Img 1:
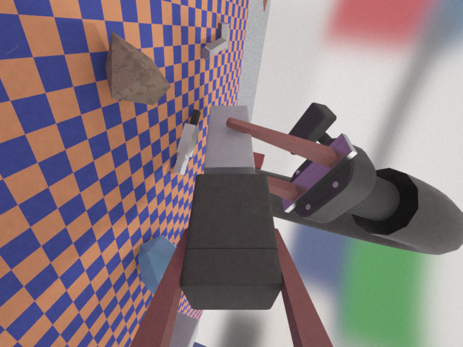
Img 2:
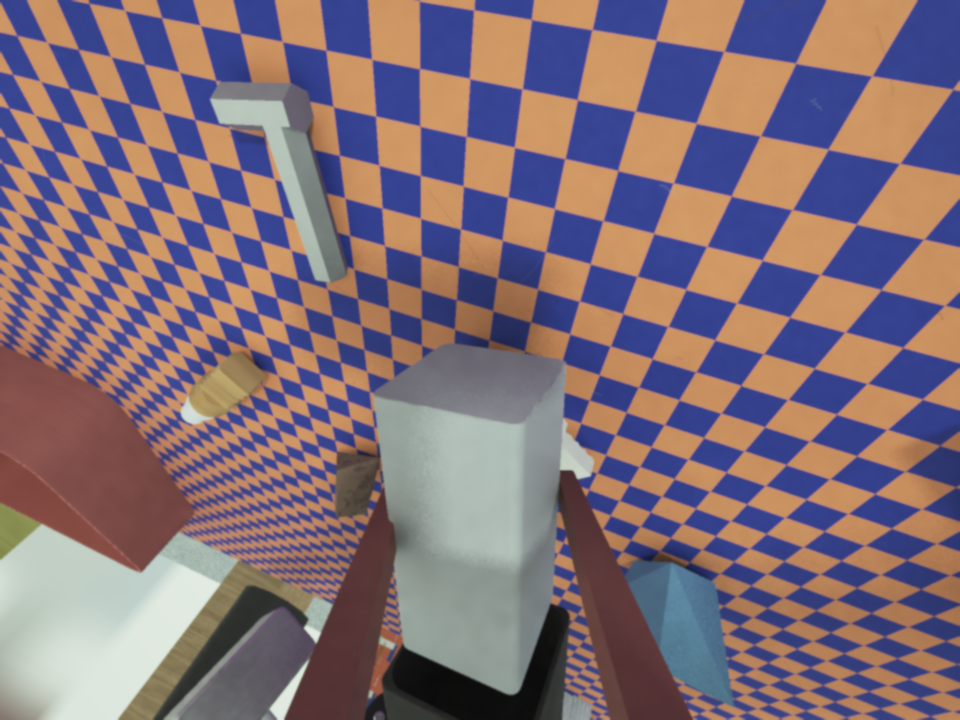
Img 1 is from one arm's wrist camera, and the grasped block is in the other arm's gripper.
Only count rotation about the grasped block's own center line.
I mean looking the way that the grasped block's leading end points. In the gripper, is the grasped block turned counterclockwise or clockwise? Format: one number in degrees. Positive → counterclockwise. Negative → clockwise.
-25
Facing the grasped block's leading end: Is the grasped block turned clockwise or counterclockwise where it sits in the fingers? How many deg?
Counterclockwise, 25°
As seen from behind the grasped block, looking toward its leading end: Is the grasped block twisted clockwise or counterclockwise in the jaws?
Clockwise
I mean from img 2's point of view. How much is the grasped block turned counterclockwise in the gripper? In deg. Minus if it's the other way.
-25
